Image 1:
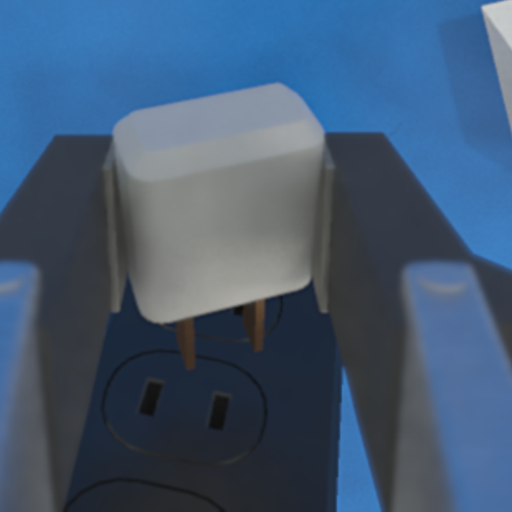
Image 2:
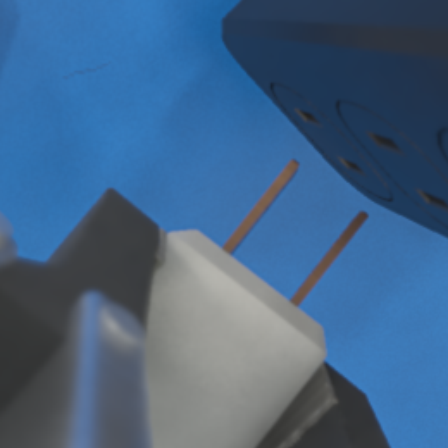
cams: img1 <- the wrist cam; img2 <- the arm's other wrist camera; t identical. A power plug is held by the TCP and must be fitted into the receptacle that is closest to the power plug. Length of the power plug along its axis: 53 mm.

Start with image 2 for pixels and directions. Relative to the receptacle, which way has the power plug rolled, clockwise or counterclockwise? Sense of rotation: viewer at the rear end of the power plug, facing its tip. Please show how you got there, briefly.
Across its tip, its midline runs from (291, 162) to (366, 218)
Matched to the receptacle, that would run from (297, 160) to (358, 218)
So it's rolled about 28° counterclockwise
Answer: counterclockwise

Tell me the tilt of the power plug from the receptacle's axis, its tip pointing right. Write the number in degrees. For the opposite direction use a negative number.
-6

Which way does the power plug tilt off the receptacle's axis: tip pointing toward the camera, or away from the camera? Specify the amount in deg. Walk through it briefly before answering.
If it were straight, the power plug would be seen about 82° from end-on
It's seen about 77° from end-on
Its rear end leans 82 - 77 = 5° toward the camera, so its tip points away from the camera
Answer: away, 5 degrees

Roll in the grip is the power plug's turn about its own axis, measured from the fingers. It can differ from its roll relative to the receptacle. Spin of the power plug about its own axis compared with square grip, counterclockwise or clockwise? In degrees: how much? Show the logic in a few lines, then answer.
Across its tip, its midline runs from (291, 162) to (366, 218)
Square in the fingers, that would run from (294, 160) to (362, 219)
So it's rolled about 18° counterclockwise
Answer: counterclockwise, 18 degrees

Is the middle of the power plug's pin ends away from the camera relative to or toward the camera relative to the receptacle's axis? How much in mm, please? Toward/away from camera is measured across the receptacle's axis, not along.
away, 3.2 mm

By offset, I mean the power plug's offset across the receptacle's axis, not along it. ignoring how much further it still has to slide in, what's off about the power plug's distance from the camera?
it's too far
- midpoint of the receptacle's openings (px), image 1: (184, 403)
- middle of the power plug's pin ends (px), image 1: (219, 347)
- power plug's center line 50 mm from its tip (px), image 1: (217, 130)
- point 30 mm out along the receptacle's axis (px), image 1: (194, 278)
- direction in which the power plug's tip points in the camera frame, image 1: [0.03, 0.80, 0.60]
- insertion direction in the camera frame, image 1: [-0.05, 0.86, 0.50]
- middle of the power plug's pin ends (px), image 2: (328, 190)
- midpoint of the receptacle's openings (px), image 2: (410, 173)
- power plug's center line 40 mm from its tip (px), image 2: (165, 397)
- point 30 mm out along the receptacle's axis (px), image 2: (266, 318)
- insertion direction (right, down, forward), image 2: [0.70, -0.72, -0.06]
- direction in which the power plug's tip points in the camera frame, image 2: [0.62, -0.78, 0.04]
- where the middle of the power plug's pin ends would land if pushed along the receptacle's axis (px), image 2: (373, 144)
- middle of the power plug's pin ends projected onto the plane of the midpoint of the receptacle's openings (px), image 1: (215, 383)
